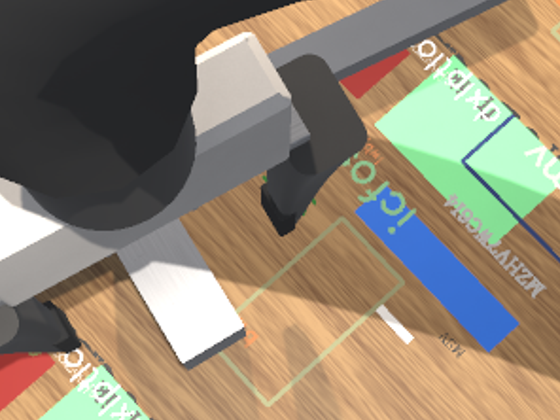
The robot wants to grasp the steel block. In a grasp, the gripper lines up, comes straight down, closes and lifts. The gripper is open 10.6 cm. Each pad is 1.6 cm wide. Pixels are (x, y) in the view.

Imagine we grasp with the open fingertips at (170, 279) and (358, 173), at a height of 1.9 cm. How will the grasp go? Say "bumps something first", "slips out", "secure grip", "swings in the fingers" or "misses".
bumps something first
